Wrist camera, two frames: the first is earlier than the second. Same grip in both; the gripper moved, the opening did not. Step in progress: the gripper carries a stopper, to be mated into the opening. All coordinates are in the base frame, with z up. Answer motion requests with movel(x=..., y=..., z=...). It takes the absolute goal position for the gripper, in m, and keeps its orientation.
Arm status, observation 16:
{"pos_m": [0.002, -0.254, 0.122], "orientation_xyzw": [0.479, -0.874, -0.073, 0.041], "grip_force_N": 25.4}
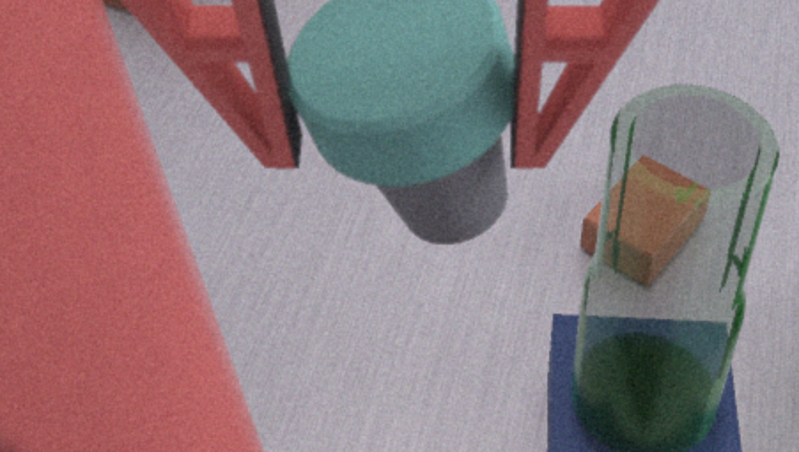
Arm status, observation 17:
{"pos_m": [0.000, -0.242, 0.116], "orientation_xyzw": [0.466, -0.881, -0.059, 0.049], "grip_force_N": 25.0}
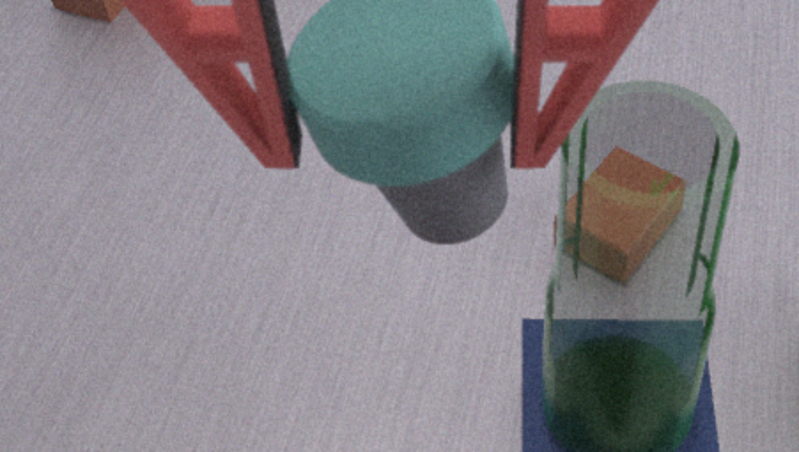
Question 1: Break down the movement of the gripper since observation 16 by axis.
[-0.002, 0.012, -0.006]
